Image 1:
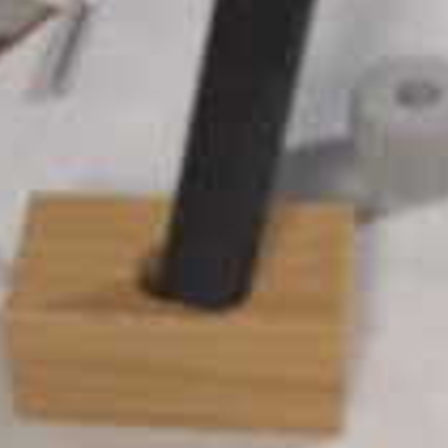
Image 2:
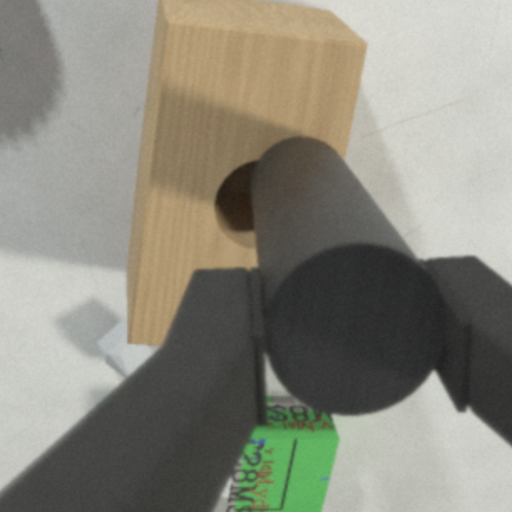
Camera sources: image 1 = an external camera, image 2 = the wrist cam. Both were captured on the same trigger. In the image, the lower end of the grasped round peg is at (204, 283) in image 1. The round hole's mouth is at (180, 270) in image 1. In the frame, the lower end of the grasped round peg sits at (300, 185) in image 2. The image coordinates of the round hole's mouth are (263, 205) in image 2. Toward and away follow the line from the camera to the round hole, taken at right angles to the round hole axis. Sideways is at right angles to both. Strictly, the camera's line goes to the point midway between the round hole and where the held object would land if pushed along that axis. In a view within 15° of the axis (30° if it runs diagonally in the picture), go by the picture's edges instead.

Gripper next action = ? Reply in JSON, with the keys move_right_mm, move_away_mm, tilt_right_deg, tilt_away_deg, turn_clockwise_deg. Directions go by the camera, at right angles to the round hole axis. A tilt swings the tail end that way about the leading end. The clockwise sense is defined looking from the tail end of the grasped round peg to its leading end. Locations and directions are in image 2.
{"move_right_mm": -8.9, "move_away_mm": 2.0, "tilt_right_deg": 2, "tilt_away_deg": 14, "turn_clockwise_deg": 0}
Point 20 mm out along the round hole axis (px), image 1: (176, 204)
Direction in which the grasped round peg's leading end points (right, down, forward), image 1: [-0.17, 0.81, 0.56]
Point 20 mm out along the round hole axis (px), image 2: (279, 248)
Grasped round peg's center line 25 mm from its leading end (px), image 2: (311, 212)
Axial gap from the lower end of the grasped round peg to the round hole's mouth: 2.7 mm
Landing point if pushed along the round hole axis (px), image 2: (298, 180)
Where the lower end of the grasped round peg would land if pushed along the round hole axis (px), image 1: (204, 292)
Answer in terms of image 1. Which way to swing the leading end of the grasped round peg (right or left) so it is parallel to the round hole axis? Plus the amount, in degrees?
Right, 12.1°
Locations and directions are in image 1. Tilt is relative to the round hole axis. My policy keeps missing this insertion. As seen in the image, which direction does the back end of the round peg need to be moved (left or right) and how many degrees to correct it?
Left, 12.1 degrees
